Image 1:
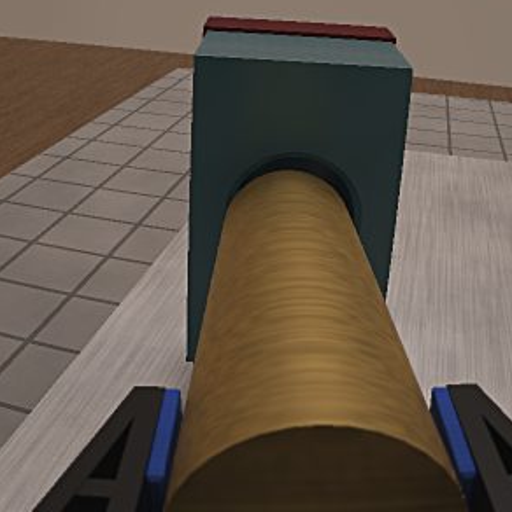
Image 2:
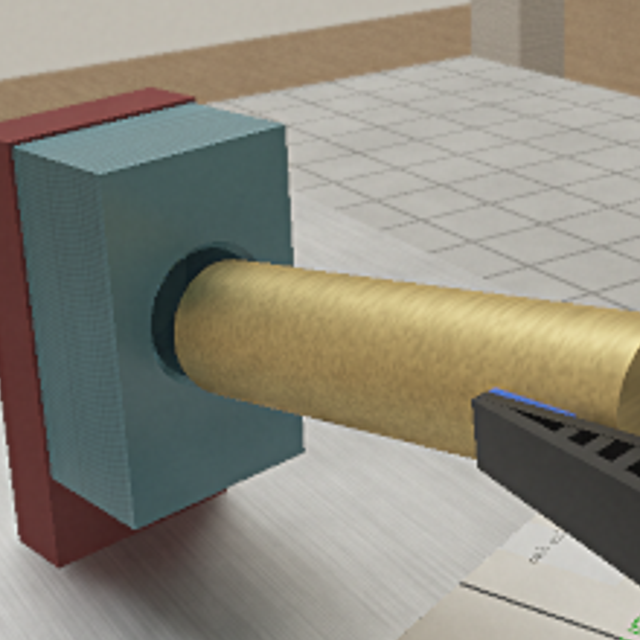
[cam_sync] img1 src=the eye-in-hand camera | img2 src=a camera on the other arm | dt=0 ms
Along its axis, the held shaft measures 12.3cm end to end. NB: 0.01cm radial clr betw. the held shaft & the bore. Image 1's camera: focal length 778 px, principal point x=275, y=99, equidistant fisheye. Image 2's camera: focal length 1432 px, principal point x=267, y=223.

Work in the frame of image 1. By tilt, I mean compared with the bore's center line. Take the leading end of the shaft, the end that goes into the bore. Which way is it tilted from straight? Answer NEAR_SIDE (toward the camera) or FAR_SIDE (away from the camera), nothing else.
FAR_SIDE
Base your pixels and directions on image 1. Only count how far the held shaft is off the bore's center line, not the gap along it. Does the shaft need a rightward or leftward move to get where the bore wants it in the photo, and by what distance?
Rightward, 2 mm
